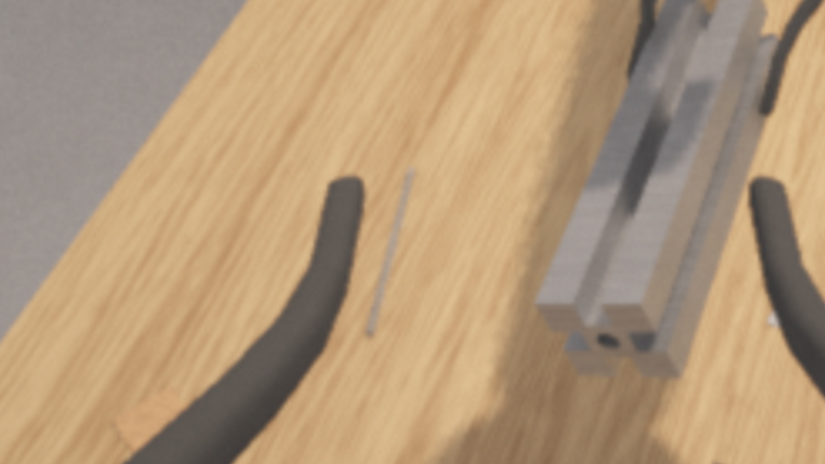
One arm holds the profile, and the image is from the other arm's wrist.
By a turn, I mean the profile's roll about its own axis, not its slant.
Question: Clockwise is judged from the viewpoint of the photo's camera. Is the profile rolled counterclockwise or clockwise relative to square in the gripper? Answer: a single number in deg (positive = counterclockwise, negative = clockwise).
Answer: +25
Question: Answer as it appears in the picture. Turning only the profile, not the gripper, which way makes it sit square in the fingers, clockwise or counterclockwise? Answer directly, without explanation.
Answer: clockwise
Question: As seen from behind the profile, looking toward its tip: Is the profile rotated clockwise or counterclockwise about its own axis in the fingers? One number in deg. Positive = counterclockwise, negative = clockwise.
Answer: -25
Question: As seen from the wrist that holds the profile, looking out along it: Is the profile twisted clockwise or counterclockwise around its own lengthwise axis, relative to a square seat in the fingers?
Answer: clockwise
